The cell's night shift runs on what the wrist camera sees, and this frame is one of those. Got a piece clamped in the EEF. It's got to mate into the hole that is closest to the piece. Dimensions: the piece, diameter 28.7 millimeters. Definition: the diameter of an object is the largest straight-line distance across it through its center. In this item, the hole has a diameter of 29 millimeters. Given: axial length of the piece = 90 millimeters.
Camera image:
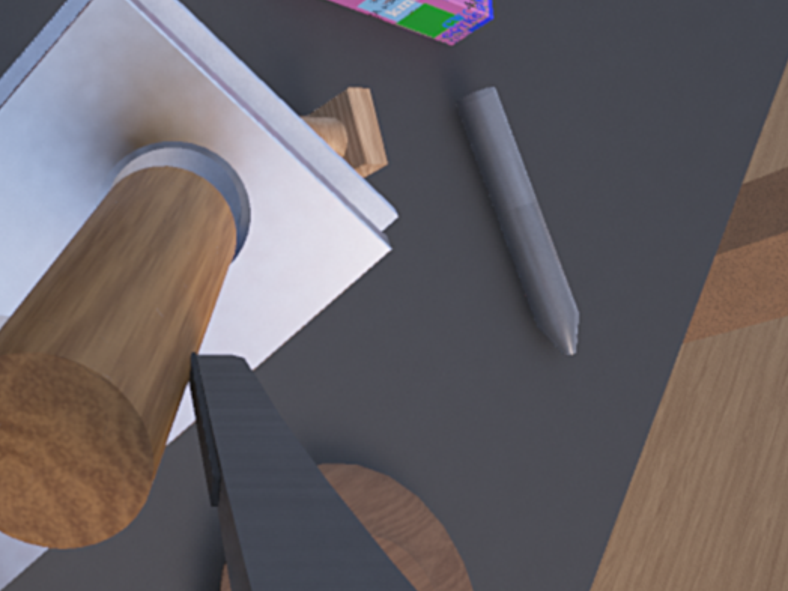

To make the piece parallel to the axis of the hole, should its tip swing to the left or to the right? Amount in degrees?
8 deg left
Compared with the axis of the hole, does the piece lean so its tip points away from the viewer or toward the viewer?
Away
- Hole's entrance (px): [172, 217]
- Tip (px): [164, 235]
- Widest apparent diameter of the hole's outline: 137 px
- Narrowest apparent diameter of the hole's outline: 129 px
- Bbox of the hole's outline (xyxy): [104, 151, 240, 280]
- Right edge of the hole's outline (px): [240, 224]
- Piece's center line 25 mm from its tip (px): [140, 278]
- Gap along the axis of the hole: 12 mm
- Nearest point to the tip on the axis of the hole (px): [170, 238]
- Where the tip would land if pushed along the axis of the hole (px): [167, 215]
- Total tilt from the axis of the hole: 8 deg
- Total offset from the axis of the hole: 1 mm
